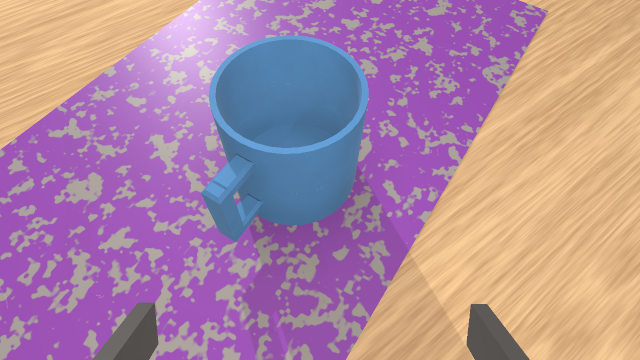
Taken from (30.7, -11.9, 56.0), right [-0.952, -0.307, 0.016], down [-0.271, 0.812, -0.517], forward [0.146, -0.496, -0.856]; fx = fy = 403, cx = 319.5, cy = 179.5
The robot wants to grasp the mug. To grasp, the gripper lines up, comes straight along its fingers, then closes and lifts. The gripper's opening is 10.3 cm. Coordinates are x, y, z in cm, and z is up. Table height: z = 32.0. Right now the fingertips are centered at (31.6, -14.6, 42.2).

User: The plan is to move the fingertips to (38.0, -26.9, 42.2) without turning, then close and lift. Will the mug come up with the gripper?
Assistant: No

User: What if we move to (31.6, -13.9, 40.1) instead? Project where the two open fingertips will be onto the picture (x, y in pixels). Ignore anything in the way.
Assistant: (166, 353) and (447, 353)

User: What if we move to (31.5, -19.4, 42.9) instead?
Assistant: (217, 189) and (492, 192)

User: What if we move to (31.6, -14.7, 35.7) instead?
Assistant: (203, 349) and (423, 350)

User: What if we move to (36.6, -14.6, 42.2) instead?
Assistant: (28, 276) and (325, 278)

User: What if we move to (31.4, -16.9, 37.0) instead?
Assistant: (221, 298) and (441, 299)
